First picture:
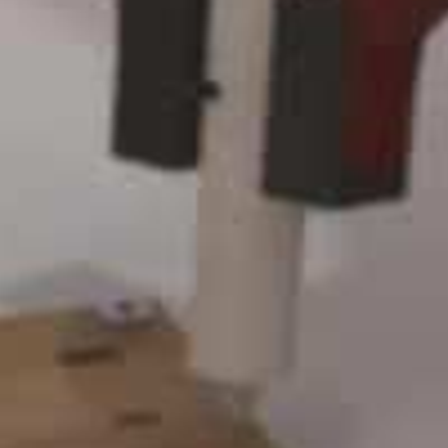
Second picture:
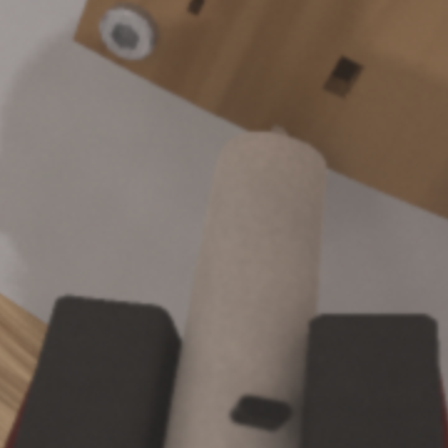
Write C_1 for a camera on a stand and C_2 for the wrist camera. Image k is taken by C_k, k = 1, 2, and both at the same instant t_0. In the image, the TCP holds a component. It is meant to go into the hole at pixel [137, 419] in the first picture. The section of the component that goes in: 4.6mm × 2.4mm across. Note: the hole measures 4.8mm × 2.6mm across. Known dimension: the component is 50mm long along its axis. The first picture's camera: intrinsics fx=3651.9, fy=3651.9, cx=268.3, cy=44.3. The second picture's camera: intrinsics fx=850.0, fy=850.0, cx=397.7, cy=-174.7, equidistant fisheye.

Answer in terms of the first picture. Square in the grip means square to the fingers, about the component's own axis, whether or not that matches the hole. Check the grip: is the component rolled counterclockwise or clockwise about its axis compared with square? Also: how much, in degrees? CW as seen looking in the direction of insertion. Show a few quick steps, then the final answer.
Across its leading end, its midline runs from (228, 418) to (245, 417)
Square in the fingers, that would run from (230, 418) to (242, 416)
So it's rolled about 24° clockwise
So: 24° clockwise
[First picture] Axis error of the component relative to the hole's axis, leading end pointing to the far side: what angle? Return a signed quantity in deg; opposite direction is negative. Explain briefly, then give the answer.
Leading end at (236, 417)
30 mm back along its center line: (256, 138)
If it were straight, that would be at (246, 152)
The difference has a component of 19.6 px to the far side
At about 3.54 px/mm, that's 19.6 / 3.54 = 5.5 mm
Its back end leans asin(5.5 / 30) = 11° that way, so its leading end points to the near side
So: -11
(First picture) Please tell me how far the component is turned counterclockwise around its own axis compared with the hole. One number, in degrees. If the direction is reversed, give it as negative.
3
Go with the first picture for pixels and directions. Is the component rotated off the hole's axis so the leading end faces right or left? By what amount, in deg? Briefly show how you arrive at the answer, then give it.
Leading end at (236, 417)
30 mm back along its center line: (256, 138)
If it were straight, that would be at (246, 152)
The difference has a component of 11.1 px right
At about 9.68 px/mm, that's 11.1 / 9.68 = 1.1 mm
Its back end leans asin(1.1 / 30) = 2° that way, so its leading end points left
So: 2° left
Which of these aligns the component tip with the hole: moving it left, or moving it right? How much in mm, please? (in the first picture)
10.5 mm left
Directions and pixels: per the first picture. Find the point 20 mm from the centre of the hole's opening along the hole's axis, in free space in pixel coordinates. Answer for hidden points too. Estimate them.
(141, 244)
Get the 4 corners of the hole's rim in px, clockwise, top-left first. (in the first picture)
(111, 416), (154, 411), (162, 421), (119, 427)
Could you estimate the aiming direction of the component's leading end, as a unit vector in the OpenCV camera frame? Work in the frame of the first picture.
[-0.07, 0.98, 0.16]
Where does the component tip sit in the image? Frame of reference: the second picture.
(275, 131)
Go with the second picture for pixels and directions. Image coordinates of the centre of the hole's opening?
(343, 77)
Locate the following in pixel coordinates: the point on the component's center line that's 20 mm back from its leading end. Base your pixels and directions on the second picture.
(255, 289)
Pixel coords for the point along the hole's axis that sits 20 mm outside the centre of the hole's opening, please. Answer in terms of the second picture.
(306, 212)
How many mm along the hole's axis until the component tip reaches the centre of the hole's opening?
0.3 mm
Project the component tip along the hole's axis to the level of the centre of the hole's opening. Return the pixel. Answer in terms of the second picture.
(276, 130)
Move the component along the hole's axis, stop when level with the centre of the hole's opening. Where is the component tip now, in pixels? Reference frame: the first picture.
(236, 420)
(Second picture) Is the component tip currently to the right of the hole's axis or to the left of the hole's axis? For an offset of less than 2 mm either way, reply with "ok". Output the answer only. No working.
left
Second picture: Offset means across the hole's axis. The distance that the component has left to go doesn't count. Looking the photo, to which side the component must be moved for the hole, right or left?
Right
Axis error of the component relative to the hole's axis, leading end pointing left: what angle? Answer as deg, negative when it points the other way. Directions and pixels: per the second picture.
8
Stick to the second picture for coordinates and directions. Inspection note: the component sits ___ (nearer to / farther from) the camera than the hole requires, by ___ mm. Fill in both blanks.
Farther from, 9.3 mm
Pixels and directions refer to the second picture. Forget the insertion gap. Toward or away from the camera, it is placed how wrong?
Too far away from the camera
